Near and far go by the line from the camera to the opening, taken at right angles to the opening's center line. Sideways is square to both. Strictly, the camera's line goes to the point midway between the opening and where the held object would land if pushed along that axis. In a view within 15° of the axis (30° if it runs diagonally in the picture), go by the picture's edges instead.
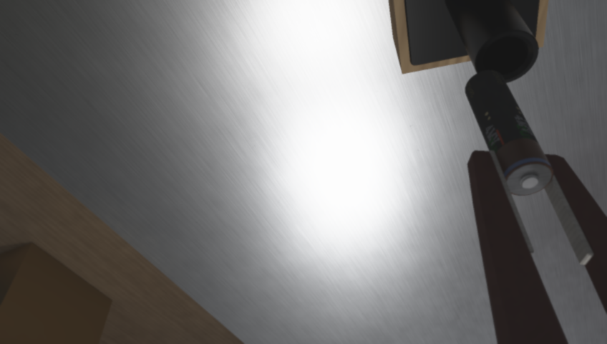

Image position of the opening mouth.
[506, 58]
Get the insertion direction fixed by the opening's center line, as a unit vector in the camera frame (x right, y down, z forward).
[0.00, -0.70, 0.72]
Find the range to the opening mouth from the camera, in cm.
20.0 cm
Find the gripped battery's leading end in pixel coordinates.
[484, 86]
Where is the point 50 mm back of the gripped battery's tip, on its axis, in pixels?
[528, 180]
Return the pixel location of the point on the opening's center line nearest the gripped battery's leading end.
[510, 66]
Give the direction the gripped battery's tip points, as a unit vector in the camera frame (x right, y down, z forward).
[0.00, -0.69, 0.73]
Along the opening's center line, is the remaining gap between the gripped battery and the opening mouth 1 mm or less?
no
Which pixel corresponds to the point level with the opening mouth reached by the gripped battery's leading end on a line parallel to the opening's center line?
[480, 78]
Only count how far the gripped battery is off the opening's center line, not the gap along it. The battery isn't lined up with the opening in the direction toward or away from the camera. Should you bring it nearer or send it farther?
Nearer
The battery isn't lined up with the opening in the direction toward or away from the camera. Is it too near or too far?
Too far
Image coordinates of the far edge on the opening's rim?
[513, 73]
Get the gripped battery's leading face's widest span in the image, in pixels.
41 px
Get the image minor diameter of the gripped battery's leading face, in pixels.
30 px
